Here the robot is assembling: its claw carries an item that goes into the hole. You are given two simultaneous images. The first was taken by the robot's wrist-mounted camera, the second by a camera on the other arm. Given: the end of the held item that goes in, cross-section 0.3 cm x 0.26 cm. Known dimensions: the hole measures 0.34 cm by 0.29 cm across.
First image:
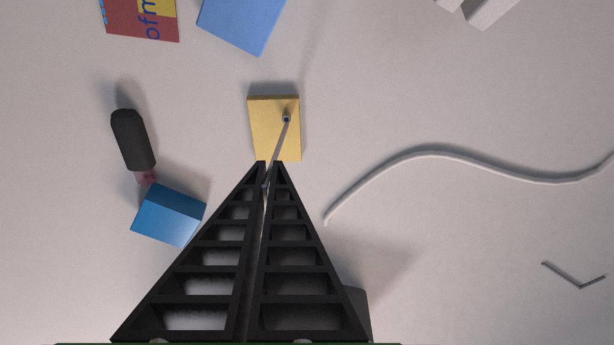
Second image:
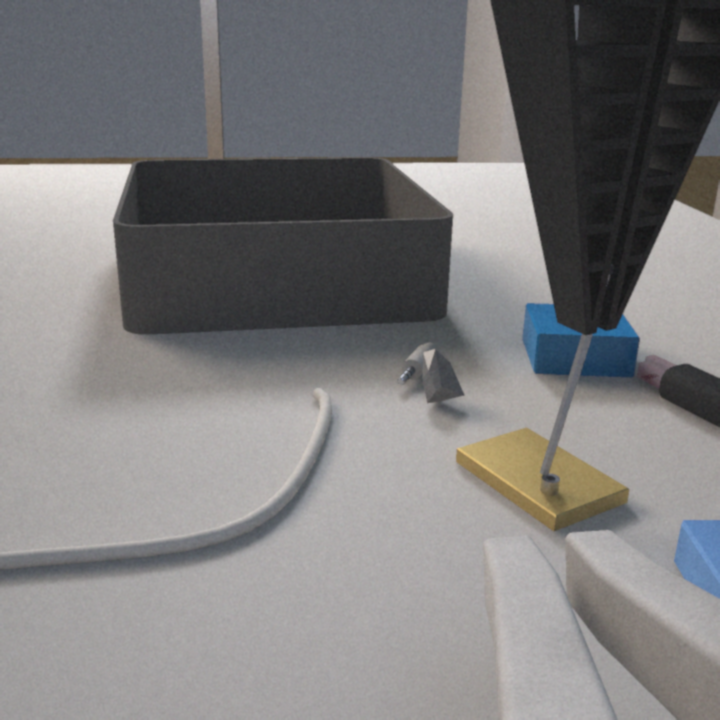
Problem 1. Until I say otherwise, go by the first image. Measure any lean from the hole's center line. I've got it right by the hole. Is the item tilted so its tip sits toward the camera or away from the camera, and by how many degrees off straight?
Tip away from the camera, 6°
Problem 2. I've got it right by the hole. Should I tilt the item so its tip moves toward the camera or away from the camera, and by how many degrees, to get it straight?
Tip toward the camera, 6°
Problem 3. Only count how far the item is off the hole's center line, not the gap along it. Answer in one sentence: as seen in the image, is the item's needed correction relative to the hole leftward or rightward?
Its needed correction is leftward.
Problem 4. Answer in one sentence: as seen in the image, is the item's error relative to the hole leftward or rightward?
Its error is rightward.
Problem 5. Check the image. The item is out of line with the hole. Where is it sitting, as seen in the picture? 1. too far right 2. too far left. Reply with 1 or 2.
1
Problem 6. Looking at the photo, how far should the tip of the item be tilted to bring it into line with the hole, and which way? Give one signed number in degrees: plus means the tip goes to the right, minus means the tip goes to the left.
-7°
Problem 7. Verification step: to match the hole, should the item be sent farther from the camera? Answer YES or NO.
NO
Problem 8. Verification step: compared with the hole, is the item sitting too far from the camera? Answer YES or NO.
YES
